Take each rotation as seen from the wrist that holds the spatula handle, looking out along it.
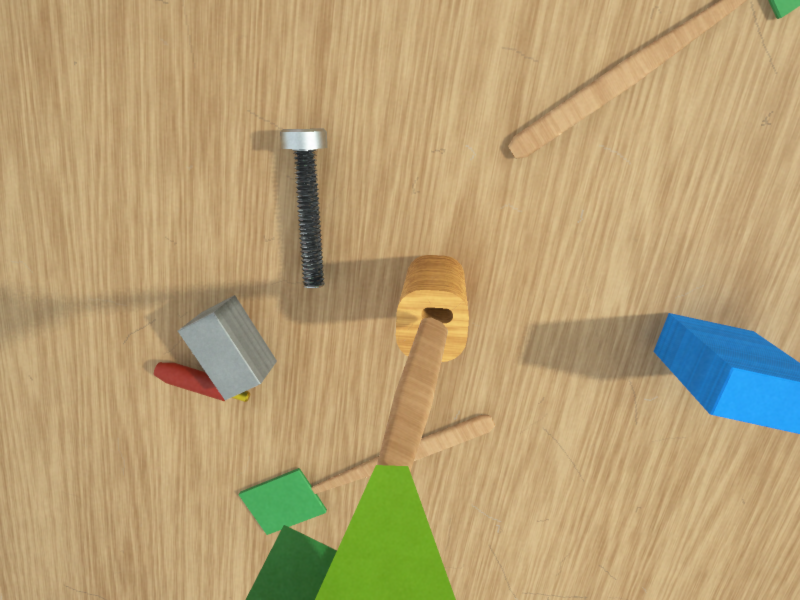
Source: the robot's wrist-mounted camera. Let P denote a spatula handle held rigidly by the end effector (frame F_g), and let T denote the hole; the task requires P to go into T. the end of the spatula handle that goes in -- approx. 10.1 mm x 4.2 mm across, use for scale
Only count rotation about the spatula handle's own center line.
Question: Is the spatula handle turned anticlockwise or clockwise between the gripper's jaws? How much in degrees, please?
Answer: 22° clockwise
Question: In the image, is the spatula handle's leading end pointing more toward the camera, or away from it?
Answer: away
